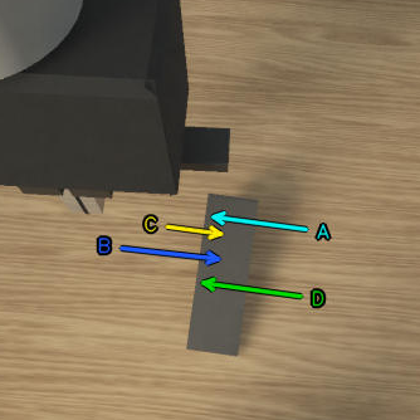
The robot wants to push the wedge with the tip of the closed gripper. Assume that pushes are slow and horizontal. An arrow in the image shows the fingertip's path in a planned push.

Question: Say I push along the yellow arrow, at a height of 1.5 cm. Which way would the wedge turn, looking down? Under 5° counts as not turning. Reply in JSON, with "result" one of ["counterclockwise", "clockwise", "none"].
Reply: {"result": "clockwise"}
